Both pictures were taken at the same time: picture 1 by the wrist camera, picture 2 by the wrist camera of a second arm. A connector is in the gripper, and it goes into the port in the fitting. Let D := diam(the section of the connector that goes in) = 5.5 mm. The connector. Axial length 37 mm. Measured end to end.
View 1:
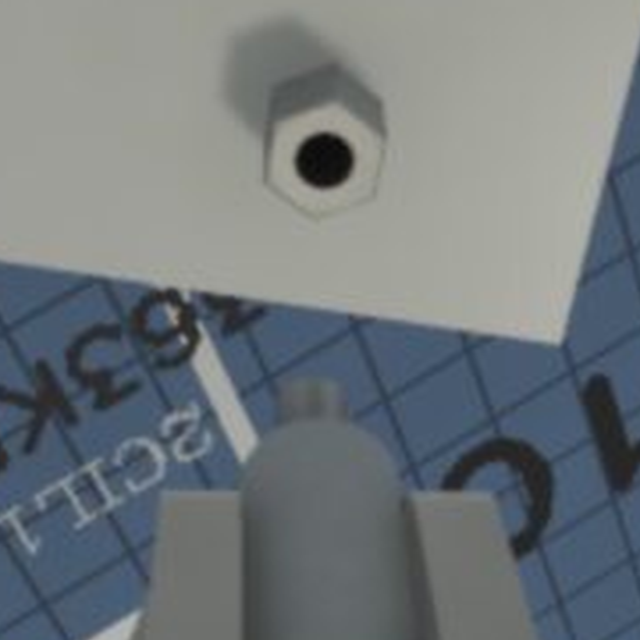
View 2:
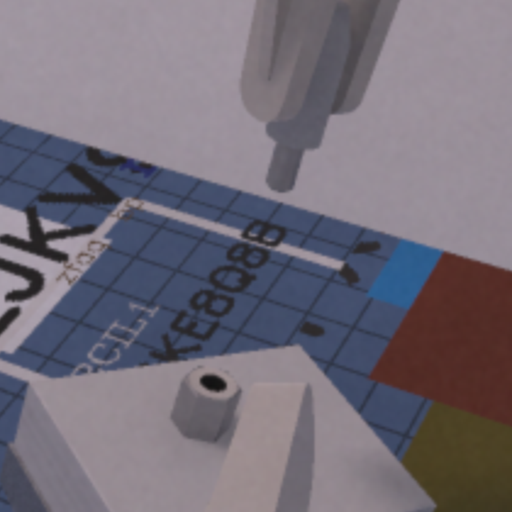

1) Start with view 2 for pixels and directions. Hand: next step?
Tilt the connector's back end 3° right, pivoting on its tip. Shift the connector 2 mm closer to the camera. Then guide it straight in.
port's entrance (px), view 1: [324, 160]
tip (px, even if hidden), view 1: [311, 404]
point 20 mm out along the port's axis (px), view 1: [328, 241]
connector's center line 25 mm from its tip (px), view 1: [328, 614]
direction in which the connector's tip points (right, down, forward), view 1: [0.03, -0.47, 0.88]
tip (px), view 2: [278, 187]
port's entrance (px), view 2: [213, 383]
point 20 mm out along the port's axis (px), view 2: [239, 305]
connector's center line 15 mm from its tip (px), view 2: [298, 116]
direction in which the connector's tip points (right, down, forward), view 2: [-0.30, 0.82, 0.49]
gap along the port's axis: 46 mm
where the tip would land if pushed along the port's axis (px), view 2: [214, 376]
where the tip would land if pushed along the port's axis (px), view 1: [307, 178]
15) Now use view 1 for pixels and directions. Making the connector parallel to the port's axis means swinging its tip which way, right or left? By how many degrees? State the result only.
right, 2°
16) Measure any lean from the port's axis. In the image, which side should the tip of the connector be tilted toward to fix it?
Right
